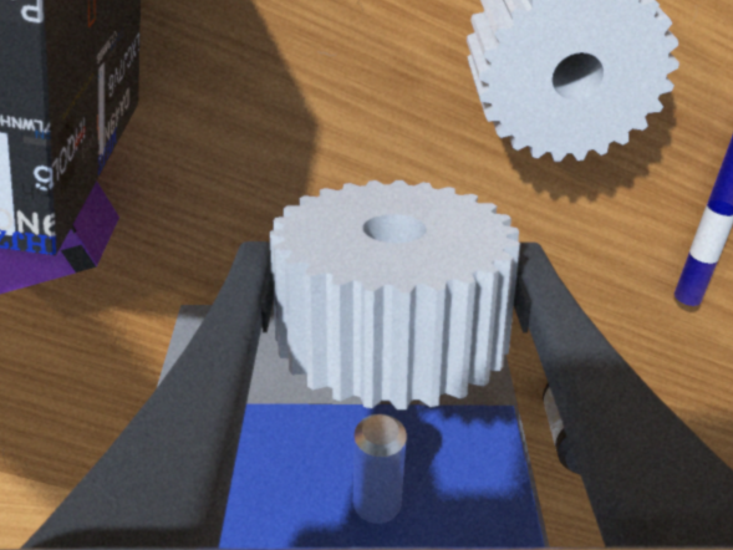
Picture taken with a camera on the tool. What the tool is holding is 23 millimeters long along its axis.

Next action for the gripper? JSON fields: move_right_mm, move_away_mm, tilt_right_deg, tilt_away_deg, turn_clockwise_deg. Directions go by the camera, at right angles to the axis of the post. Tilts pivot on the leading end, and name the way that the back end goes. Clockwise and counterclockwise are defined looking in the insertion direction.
{"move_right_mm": -1.4, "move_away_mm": -0.1, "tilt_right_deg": 1, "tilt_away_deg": -9, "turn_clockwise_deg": 0}
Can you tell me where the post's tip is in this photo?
[380, 429]
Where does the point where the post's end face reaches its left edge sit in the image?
[362, 428]
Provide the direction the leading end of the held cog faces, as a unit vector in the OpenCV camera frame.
[-0.01, 0.92, 0.40]
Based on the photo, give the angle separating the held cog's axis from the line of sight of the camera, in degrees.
56°
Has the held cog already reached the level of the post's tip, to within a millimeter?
No
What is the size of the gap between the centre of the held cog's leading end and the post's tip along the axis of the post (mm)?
28.6 mm
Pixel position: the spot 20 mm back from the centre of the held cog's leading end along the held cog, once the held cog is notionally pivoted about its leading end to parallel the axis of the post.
[396, 251]
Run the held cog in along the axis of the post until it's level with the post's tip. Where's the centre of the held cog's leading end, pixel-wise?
[386, 429]
